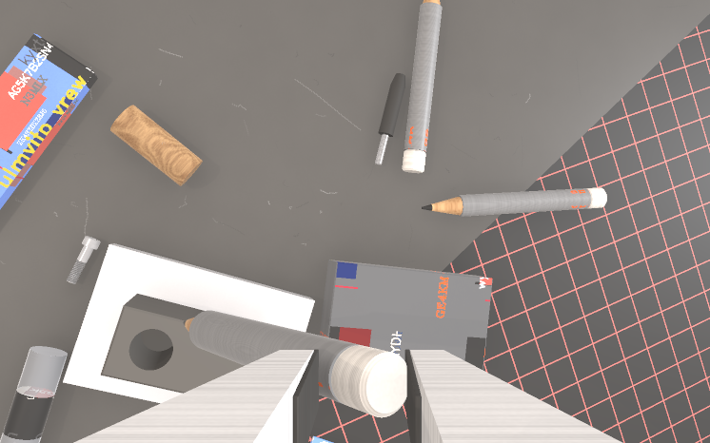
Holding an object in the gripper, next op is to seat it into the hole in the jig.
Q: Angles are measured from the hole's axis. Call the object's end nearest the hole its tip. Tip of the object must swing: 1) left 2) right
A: 2

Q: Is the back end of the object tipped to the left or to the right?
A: right

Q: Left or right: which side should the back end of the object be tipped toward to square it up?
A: Left

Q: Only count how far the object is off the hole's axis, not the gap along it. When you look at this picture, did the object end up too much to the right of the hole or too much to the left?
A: right

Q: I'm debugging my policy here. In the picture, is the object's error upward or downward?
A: Upward

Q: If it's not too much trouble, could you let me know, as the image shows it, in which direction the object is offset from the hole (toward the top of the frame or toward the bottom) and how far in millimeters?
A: Toward the top of the frame, 17 mm
